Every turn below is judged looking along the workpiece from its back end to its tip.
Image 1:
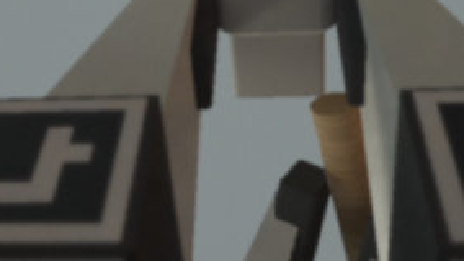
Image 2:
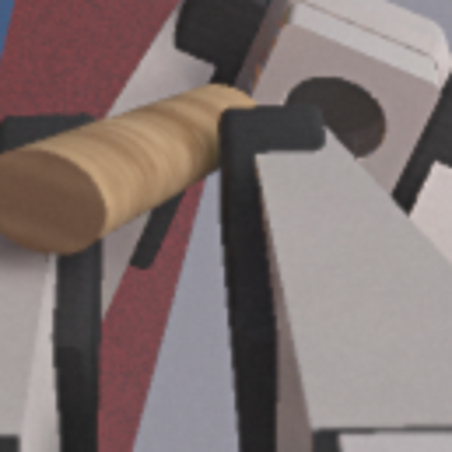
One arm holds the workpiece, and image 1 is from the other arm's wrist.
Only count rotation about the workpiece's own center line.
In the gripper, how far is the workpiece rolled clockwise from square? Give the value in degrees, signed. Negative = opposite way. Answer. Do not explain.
20
